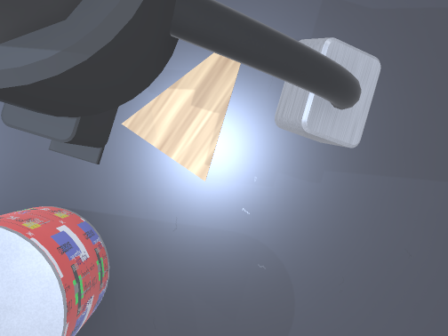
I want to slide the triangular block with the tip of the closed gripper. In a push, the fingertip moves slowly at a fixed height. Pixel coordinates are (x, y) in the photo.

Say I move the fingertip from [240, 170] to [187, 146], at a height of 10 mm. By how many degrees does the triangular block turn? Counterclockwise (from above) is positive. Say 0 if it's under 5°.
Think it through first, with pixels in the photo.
In the photo, it goes mostly left.
The center of mass is at [194, 112].
The push's line passes below the center of mass.
Pushing left, below the center of mass, turns it clockwise.
Answer: -23
